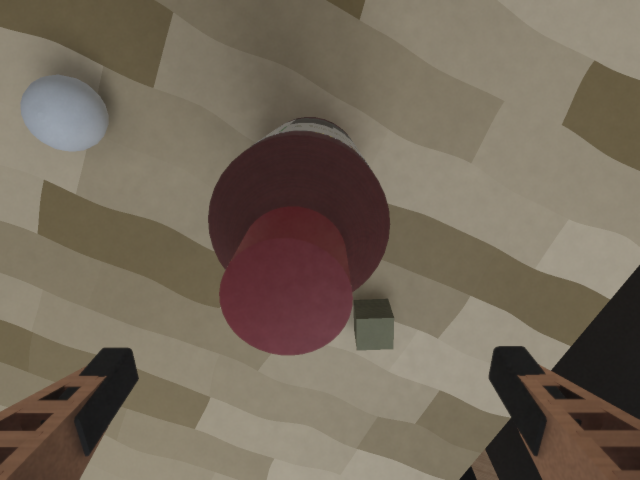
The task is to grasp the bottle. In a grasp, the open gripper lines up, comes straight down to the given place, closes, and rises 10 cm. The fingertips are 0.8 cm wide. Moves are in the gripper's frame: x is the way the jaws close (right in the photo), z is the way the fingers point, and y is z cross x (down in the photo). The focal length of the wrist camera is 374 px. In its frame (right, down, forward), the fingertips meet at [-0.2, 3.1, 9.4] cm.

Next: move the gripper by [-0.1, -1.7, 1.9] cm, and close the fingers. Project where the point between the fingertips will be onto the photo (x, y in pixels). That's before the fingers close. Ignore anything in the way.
[310, 270]

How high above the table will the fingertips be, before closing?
12.5 cm

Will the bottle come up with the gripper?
Yes.

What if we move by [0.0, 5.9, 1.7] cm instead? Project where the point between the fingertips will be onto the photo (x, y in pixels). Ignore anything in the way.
[316, 468]

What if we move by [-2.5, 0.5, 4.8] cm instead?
[251, 290]

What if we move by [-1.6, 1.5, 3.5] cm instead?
[269, 331]

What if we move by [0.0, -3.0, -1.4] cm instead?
[307, 284]
